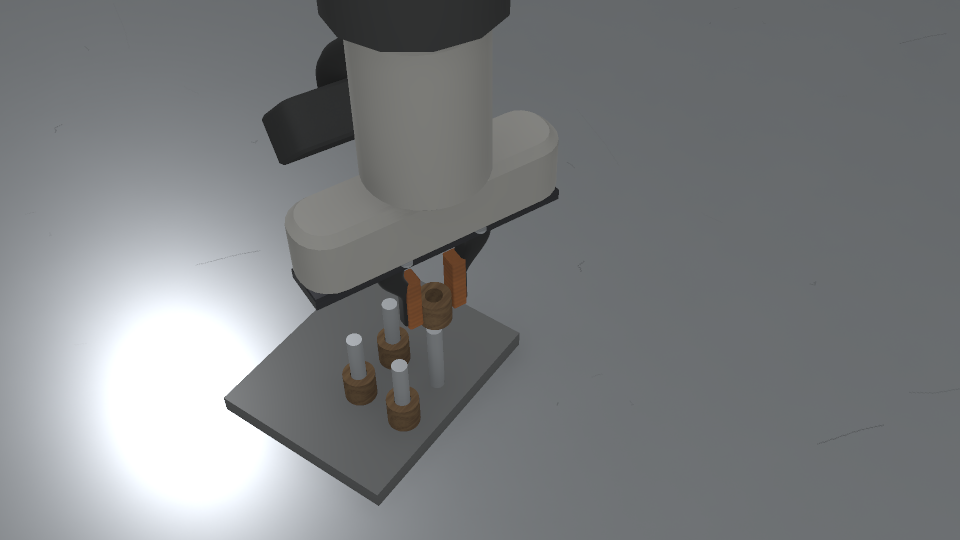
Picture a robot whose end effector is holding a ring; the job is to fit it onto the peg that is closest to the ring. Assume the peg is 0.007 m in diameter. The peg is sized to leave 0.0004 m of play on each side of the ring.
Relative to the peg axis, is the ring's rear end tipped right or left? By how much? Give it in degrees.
1° left
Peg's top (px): [434, 328]
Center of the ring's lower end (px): [435, 316]
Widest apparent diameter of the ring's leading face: 34 px
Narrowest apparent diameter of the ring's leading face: 27 px
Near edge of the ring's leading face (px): [436, 330]
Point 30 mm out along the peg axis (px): [431, 283]
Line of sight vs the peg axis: 40°
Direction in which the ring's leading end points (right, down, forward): [0.02, 0.64, 0.77]
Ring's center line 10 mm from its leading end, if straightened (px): [434, 301]
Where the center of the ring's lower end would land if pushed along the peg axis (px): [436, 330]
